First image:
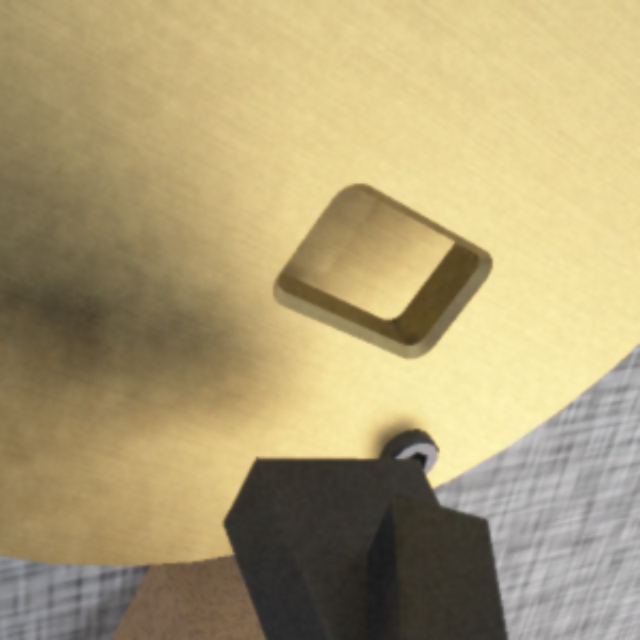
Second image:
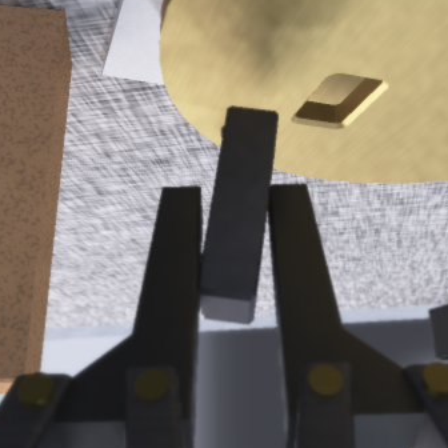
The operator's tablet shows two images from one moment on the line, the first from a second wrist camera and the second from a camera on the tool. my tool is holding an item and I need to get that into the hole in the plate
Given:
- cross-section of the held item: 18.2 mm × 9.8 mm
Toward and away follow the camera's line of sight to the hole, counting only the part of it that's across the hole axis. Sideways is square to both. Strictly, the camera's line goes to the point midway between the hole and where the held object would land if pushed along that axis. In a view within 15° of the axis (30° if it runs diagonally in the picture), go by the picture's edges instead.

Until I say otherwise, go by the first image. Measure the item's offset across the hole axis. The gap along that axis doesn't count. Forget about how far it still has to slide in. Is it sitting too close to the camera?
No
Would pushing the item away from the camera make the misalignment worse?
Yes
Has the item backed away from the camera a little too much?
Yes
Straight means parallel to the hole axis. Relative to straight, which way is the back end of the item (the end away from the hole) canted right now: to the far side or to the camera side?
Far side
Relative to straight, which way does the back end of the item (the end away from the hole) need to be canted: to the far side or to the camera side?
Camera side
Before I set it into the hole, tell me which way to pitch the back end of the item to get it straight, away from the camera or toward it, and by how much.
Toward the camera by 4°
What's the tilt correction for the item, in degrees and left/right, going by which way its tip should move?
9° left
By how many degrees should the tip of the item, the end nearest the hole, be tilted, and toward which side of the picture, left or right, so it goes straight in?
9° to the left
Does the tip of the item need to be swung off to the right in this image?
No.
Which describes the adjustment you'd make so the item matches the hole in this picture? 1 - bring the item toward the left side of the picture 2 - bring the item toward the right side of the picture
2
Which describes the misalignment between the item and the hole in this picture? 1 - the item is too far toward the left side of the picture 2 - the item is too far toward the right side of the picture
1
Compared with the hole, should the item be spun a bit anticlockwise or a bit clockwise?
clockwise
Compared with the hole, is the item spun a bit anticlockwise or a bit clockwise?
anticlockwise
